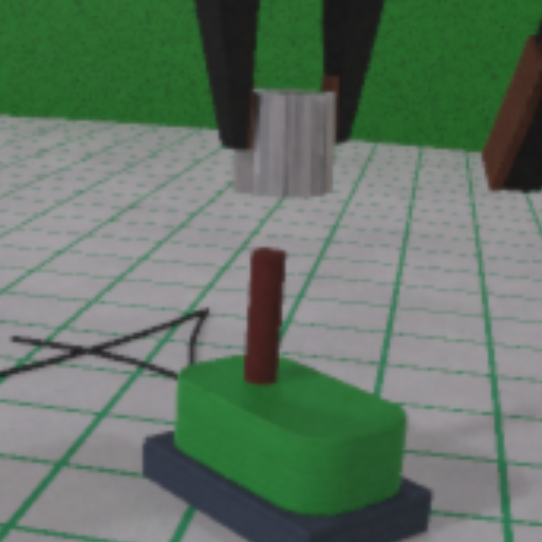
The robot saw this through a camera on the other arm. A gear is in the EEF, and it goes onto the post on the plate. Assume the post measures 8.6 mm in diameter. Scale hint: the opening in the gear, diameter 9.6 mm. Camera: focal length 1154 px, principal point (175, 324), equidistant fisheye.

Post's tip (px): (268, 251)
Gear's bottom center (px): (282, 190)
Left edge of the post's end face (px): (251, 250)
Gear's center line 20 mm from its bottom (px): (285, 107)
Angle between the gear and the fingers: 2°
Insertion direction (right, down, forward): [-0.04, 0.96, 0.29]
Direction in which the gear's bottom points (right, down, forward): [-0.01, 0.97, 0.26]
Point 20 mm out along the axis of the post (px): (274, 171)
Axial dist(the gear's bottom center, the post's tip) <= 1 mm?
No
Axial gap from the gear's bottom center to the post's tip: 16.0 mm
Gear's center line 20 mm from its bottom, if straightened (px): (288, 107)
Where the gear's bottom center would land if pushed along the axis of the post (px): (278, 255)
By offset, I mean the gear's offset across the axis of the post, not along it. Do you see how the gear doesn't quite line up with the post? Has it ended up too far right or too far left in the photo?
It's ended up too far right.
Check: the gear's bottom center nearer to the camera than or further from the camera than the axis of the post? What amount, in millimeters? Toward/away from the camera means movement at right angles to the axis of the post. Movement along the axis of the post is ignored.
Can't tell exactly from this view: probably between 5.0 mm nearer and 10.0 mm further. I'd look again from closer, or from another side.
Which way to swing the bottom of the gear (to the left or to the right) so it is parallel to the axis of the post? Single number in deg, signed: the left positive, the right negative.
+2
